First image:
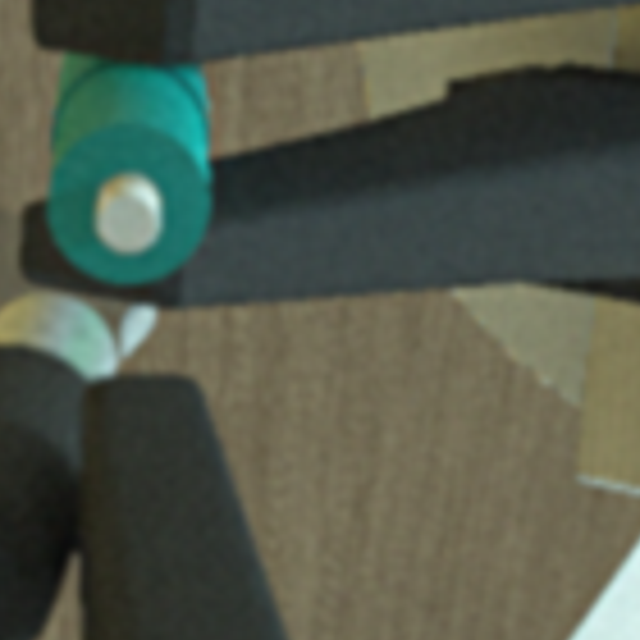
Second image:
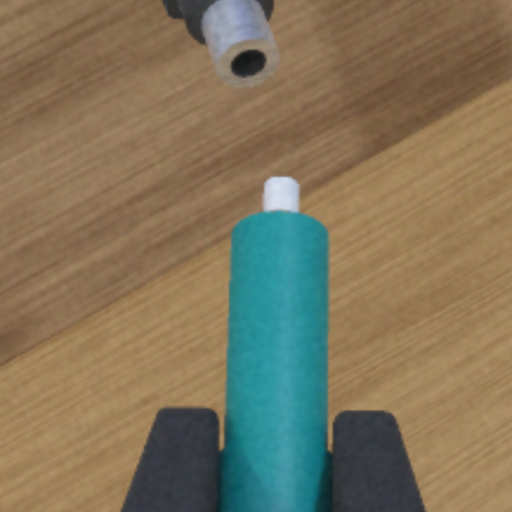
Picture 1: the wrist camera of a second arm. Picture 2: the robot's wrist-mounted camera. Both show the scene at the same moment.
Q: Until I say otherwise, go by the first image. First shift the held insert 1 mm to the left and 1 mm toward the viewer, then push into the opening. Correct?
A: Not yet. Swing the held insert's back end 4° to the right and 19° toward the viewer, pivoting on its tip. Then make that move, and push it straight in.
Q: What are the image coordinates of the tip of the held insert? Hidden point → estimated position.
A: [127, 222]
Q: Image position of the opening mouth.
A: [51, 352]
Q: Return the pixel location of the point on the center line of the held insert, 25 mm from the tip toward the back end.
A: [129, 150]
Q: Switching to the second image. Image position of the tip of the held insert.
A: [281, 185]
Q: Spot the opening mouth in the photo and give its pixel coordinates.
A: [248, 63]
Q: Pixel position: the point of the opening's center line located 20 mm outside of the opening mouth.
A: [298, 197]
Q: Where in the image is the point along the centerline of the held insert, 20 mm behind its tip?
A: [277, 361]
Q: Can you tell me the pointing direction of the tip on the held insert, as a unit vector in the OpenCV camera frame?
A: [0.02, -0.90, 0.44]
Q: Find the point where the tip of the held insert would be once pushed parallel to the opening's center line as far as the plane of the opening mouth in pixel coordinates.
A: [235, 61]
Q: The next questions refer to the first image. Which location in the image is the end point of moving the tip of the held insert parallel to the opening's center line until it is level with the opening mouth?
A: [63, 376]
